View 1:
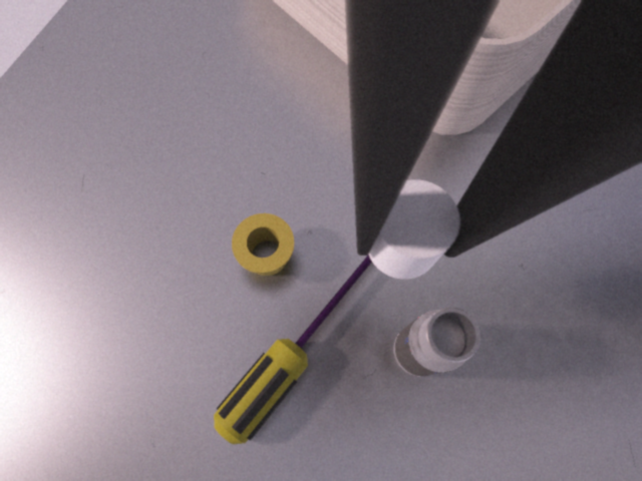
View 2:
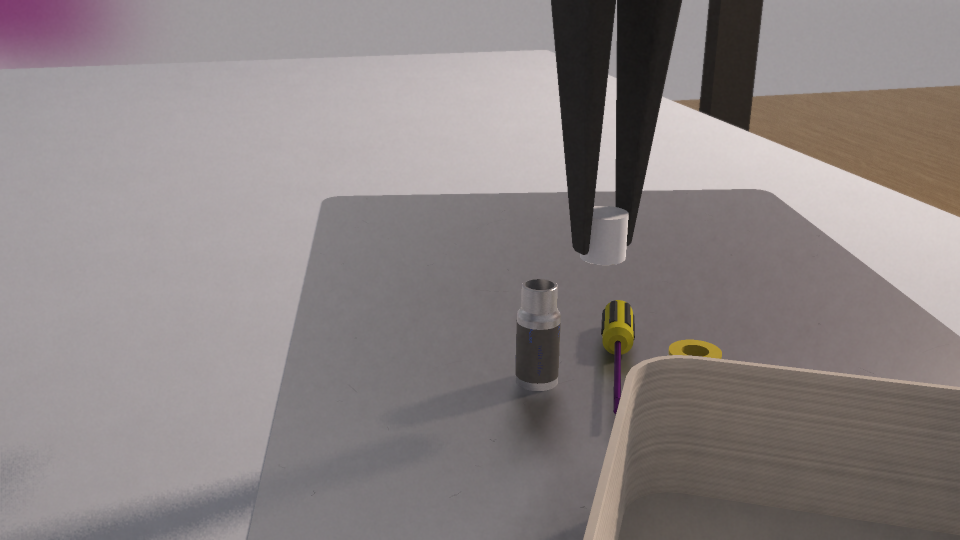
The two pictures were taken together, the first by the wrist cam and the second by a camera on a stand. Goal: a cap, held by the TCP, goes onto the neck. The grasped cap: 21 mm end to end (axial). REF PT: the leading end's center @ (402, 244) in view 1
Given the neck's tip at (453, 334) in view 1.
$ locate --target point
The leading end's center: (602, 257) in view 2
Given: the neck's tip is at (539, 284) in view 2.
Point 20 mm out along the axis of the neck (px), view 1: (475, 324)
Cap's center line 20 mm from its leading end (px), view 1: (417, 219)
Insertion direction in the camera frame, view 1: [-0.01, 0.32, 0.95]
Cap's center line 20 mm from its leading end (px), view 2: (605, 214)
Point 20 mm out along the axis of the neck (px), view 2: (541, 243)
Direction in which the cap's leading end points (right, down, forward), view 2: [-0.01, 0.93, 0.36]
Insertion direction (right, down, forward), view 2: [-0.01, 0.93, 0.36]
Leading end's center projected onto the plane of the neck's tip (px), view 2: (600, 293)
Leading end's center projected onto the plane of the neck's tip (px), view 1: (392, 261)

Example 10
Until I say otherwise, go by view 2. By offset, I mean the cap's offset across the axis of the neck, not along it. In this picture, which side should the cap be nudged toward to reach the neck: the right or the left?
It should be nudged toward the left.

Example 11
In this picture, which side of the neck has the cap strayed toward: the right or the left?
It has strayed toward the right.

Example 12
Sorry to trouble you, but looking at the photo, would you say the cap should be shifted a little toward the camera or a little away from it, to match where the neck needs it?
away

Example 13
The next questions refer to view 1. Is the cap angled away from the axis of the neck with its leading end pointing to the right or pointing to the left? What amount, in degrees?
0 degrees
